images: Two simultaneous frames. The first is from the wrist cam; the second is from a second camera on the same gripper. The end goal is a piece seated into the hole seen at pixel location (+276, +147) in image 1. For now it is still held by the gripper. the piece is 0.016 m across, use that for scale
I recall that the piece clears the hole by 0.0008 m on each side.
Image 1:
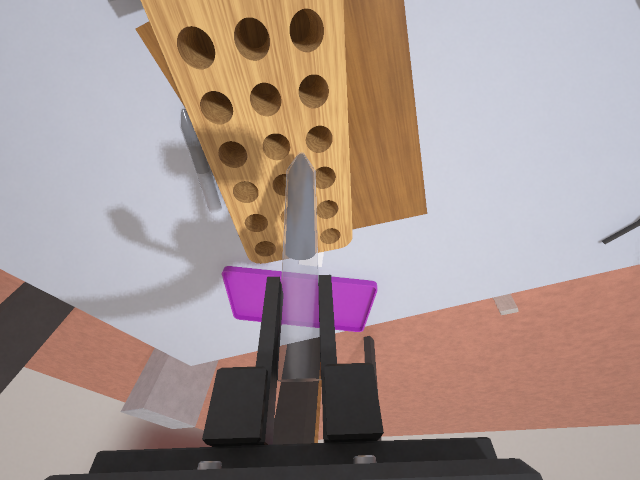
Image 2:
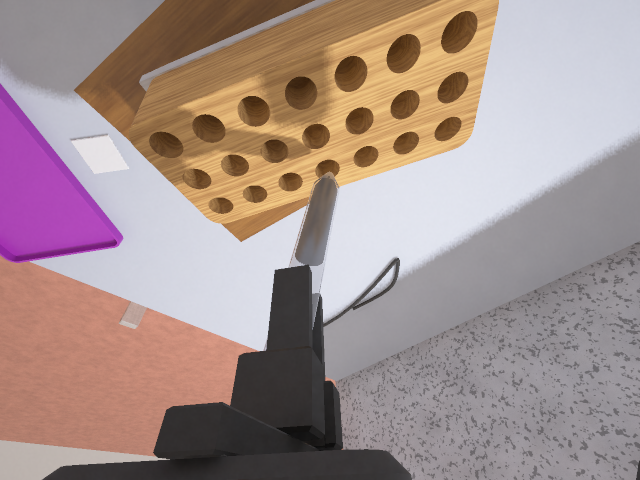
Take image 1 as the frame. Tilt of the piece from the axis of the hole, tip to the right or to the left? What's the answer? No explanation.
Right
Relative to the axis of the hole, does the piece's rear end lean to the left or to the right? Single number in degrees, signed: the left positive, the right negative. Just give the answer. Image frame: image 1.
9
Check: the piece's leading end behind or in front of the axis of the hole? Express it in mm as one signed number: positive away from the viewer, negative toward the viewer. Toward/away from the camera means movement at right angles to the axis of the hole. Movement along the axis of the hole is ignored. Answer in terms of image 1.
-2
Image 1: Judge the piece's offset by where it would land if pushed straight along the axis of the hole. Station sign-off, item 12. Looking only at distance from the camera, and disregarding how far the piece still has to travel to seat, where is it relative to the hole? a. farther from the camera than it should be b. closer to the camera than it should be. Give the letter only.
b
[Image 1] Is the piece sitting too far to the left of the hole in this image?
No
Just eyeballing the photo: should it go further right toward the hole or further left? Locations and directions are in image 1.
It should go further left.
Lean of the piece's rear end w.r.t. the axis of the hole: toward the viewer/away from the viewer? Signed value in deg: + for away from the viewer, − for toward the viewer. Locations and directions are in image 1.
17
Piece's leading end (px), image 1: (301, 154)
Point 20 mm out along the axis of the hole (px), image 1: (278, 160)
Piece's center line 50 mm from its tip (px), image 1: (300, 226)
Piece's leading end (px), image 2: (329, 174)
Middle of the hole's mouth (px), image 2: (316, 136)
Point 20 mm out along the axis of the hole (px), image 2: (321, 156)
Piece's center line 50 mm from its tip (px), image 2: (314, 234)
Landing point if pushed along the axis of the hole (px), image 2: (324, 153)
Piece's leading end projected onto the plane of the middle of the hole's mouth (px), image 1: (297, 141)
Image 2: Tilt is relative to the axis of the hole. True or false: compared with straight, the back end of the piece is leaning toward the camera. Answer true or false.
true
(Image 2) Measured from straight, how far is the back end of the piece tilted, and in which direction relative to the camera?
9°, toward the camera
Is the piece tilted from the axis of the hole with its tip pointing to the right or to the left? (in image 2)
Right
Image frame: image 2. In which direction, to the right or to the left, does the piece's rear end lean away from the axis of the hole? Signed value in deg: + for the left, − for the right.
17
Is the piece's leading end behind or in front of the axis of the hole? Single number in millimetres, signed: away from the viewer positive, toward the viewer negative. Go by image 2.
14
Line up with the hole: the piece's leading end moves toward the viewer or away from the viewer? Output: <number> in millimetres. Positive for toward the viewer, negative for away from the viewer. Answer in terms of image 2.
14
